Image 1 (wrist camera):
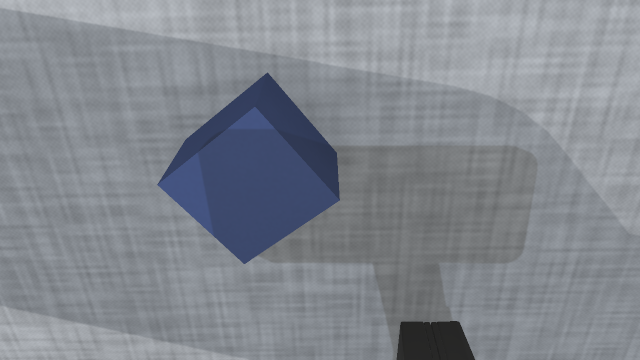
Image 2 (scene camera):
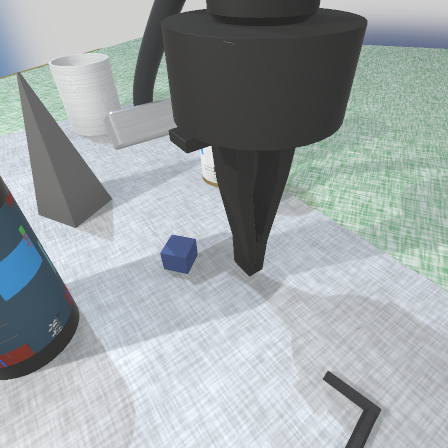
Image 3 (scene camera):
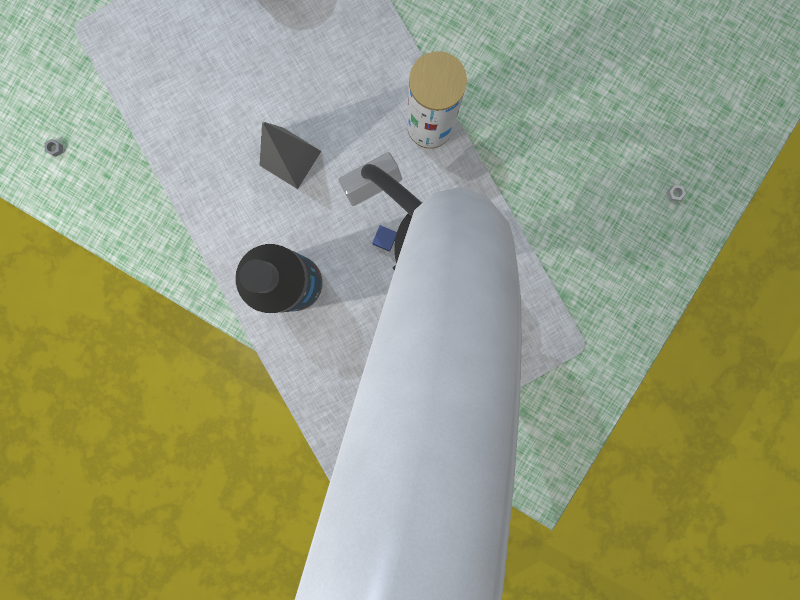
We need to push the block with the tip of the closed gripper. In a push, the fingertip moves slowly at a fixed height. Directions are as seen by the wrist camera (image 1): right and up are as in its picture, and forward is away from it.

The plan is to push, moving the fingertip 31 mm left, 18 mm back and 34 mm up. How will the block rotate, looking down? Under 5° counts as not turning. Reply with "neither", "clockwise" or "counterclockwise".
neither

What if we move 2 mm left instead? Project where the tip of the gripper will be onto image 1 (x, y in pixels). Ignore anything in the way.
[418, 352]
